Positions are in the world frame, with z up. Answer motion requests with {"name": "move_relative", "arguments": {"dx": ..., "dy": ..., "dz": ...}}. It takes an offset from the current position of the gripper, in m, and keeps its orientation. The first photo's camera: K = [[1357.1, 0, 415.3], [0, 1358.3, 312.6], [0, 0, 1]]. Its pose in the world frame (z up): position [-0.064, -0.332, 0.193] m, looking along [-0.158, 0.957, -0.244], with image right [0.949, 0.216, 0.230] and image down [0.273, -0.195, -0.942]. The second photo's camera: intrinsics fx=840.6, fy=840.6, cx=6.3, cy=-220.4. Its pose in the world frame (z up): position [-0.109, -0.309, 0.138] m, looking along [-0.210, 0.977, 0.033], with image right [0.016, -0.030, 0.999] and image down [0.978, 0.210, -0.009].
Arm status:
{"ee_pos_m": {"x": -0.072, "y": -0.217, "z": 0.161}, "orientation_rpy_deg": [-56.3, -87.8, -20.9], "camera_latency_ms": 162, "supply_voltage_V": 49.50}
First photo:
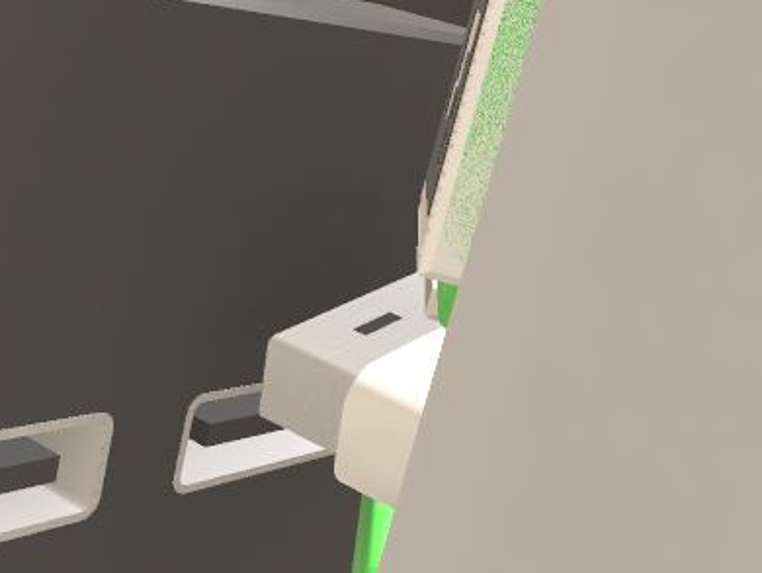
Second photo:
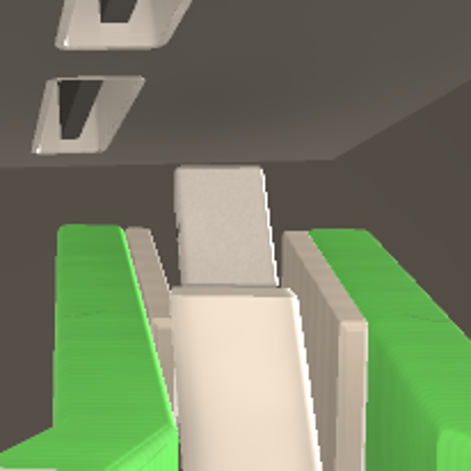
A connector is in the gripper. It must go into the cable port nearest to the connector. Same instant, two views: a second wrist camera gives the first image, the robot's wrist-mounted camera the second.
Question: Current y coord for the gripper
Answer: -0.217 m
